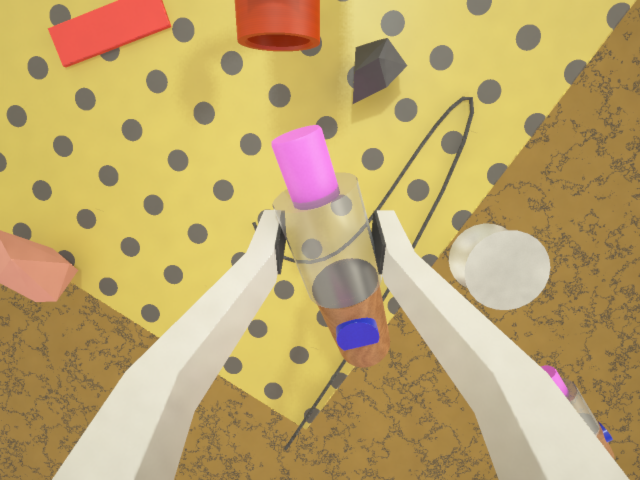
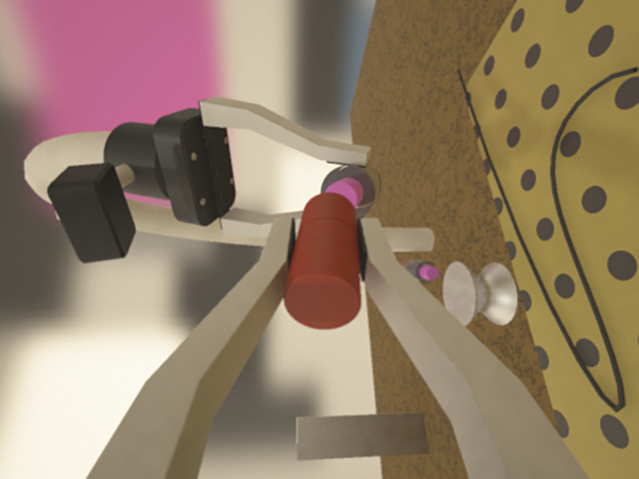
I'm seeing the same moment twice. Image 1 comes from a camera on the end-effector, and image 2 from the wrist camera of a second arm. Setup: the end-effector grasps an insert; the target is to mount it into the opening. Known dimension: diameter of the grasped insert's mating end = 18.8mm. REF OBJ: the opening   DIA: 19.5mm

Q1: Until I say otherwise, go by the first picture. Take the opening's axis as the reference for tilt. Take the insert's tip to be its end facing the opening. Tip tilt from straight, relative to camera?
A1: 9° toward the camera.

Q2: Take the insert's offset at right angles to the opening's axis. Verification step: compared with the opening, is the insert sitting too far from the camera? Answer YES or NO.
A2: YES

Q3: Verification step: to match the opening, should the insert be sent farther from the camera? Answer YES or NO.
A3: NO

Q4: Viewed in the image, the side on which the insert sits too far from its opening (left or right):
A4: Right

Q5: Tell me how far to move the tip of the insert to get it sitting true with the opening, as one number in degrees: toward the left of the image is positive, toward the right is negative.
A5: -18°

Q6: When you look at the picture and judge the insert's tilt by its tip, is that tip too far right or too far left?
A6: The tip is too far left.

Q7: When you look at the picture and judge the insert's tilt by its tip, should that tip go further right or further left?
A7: The tip should go further right.
